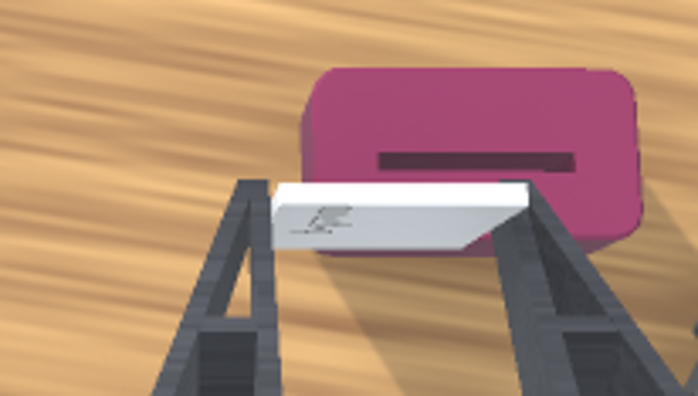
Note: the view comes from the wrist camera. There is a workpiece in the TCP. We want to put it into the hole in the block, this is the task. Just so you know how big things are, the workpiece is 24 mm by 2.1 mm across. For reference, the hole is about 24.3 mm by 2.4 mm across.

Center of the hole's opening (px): [476, 161]
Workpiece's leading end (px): [358, 240]
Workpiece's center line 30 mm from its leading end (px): [400, 198]
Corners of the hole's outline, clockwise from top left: [378, 151], [574, 152], [575, 171], [378, 171]
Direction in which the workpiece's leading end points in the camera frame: [-0.02, 0.19, 0.98]
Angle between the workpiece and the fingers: 54°
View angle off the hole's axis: 17°
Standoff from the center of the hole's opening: 3.0 mm
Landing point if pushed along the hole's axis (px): [355, 244]
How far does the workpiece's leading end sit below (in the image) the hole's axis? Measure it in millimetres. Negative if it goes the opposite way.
10.3
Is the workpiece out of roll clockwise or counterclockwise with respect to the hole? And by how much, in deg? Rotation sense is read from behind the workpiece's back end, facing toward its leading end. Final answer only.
0°
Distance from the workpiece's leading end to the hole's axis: 18.4 mm
